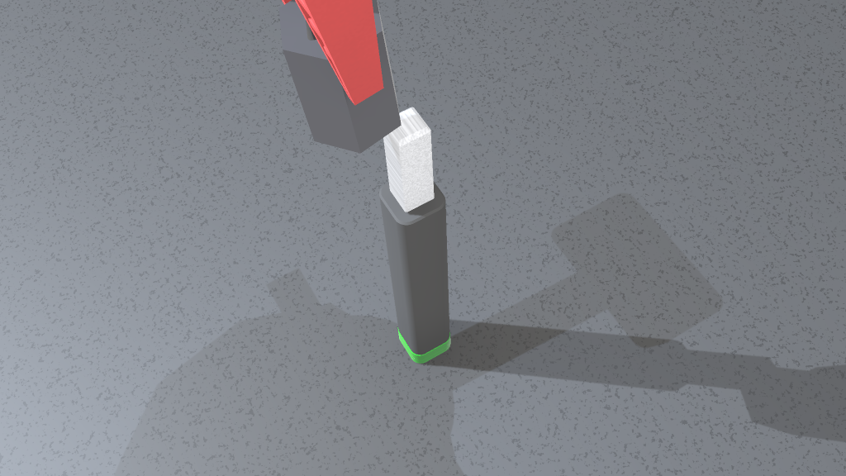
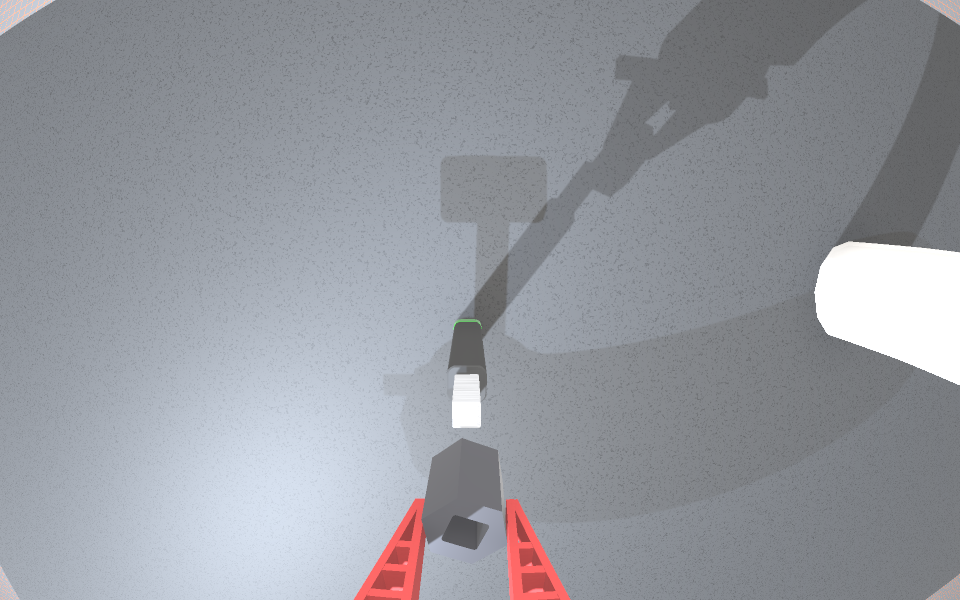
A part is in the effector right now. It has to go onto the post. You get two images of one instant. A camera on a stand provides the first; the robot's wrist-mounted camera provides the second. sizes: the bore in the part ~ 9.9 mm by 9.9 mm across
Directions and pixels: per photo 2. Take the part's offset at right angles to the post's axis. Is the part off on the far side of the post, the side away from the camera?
Yes

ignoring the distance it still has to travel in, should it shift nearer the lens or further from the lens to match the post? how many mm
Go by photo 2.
nearer the lens, 13.1 mm

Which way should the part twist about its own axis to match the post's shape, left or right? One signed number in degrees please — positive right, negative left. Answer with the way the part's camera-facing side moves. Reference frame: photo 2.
-22

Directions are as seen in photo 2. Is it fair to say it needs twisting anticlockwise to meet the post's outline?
Yes

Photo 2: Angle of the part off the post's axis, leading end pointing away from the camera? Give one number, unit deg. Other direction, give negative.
-4

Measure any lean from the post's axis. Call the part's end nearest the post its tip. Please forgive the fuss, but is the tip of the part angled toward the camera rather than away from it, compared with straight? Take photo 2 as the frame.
Yes
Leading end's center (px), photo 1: (355,114)
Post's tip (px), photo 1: (405,123)
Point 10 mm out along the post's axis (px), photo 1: (403,97)
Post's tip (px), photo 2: (466,416)
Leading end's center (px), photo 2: (467,469)
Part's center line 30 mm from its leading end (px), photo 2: (465,530)
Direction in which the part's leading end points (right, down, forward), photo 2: [0.00, -0.20, 0.98]
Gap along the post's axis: 12.4 mm
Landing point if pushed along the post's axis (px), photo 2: (467,451)
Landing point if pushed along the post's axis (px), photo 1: (360,146)

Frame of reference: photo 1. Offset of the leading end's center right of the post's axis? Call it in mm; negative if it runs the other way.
-11.9

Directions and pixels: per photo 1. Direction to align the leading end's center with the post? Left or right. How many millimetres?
Right, 11.9 mm

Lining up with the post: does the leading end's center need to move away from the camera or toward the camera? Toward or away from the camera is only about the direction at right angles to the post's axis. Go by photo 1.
Away

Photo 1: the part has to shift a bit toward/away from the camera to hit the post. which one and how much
away, 5.5 mm
